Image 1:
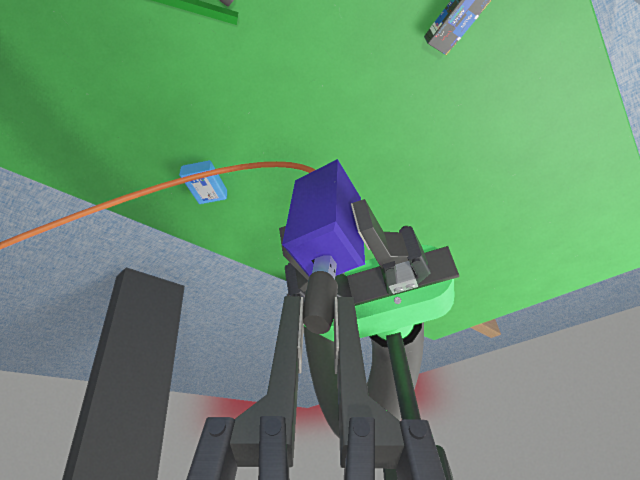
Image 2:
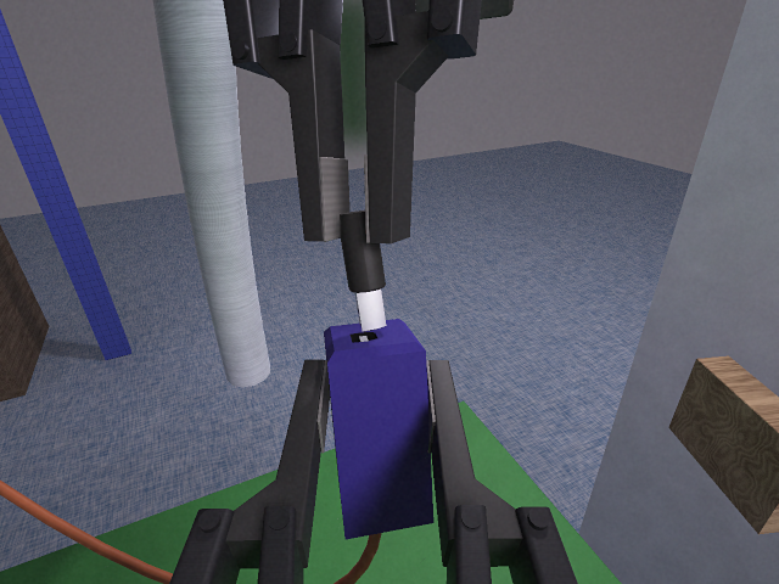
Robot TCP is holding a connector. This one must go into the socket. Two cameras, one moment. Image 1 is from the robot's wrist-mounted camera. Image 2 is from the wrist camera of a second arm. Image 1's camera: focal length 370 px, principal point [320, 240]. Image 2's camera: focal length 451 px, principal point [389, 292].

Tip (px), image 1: [326, 261]
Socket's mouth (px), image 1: [322, 263]
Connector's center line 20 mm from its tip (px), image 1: [321, 296]
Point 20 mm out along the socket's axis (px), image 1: [320, 296]
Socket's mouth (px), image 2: [363, 336]
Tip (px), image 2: [373, 326]
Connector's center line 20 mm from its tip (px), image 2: [363, 260]
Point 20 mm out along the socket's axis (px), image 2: [358, 270]
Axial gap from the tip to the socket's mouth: 2 mm
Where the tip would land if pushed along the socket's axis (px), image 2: [373, 333]
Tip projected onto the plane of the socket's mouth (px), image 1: [326, 258]
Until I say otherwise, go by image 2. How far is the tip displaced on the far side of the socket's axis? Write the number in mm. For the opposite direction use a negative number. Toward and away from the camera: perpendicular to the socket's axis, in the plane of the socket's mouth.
2
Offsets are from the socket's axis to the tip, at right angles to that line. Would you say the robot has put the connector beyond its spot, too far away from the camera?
Yes
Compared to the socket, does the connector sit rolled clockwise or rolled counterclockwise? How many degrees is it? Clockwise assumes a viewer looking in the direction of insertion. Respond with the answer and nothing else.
1° clockwise
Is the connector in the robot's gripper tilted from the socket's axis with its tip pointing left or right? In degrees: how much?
4° right
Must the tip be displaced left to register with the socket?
Yes
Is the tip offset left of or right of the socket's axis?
Right
